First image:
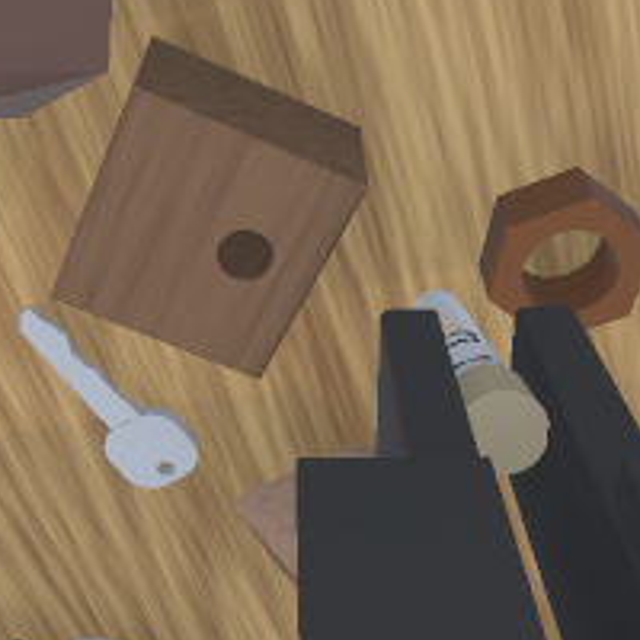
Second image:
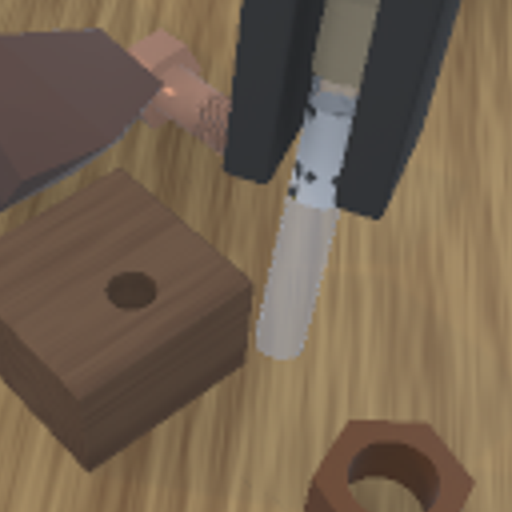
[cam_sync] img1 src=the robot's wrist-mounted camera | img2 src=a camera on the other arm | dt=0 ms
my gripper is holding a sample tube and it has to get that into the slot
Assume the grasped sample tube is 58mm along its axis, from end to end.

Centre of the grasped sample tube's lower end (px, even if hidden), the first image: (436, 313)
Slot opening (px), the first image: (245, 256)
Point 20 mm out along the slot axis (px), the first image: (240, 318)
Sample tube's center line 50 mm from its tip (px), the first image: (490, 409)
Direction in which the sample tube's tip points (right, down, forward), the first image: [0.10, -0.28, 0.95]
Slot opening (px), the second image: (131, 289)
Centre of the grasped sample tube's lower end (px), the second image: (278, 346)
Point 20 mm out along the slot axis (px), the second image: (128, 212)
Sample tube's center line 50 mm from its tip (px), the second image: (350, 55)
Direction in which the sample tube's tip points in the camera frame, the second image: [-0.12, 0.74, 0.66]
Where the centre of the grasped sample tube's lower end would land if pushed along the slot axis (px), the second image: (274, 371)
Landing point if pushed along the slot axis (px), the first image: (431, 291)
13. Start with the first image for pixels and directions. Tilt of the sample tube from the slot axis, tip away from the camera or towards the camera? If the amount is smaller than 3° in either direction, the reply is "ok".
Away
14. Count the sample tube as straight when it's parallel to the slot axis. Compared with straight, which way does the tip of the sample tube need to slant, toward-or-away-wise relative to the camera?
Toward the camera
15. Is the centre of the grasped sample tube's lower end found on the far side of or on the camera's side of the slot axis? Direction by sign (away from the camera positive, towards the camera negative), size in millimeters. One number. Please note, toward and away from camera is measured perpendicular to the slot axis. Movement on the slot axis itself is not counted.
+9
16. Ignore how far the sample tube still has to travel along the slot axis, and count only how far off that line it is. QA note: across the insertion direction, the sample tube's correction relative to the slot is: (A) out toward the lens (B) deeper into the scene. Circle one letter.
A
